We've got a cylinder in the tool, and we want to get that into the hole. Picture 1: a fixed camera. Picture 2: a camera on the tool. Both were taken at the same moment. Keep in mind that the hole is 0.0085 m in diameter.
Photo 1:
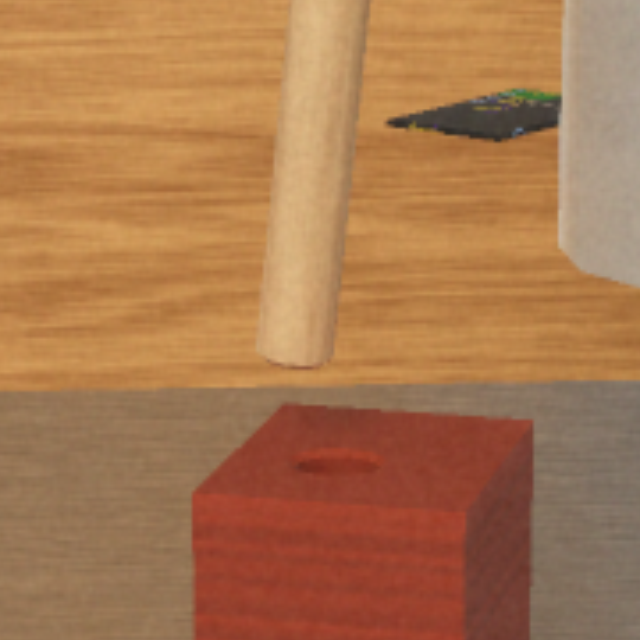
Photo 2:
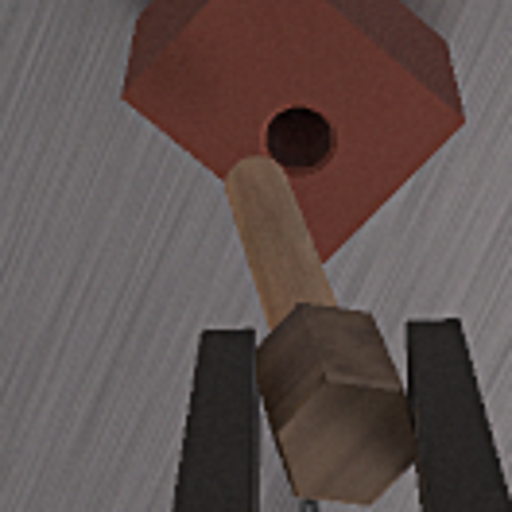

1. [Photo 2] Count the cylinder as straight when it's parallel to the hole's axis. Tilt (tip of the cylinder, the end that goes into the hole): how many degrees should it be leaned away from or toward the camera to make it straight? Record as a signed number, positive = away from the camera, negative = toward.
-2°
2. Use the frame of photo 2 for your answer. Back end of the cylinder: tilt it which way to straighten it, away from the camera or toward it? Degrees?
Away from the camera, 2°
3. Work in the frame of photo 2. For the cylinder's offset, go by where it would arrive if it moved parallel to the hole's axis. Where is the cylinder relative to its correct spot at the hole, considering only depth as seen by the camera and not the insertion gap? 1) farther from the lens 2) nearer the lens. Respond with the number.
1
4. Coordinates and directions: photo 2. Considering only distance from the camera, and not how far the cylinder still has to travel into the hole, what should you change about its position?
Move it closer to the camera
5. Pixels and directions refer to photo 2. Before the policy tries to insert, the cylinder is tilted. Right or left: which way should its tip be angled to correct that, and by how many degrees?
Right, 8 degrees
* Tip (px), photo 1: (294, 358)
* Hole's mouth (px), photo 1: (336, 461)
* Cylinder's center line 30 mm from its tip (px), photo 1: (324, 60)
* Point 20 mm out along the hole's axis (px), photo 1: (337, 260)
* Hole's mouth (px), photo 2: (298, 140)
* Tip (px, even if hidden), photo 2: (255, 183)
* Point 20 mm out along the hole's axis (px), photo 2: (300, 204)
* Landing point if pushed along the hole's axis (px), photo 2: (255, 154)
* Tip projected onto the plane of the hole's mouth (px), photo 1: (294, 450)
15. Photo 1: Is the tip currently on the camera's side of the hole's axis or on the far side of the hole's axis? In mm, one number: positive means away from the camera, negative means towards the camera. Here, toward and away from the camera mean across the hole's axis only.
3.9
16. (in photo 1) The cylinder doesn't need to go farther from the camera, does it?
No, it doesn't.
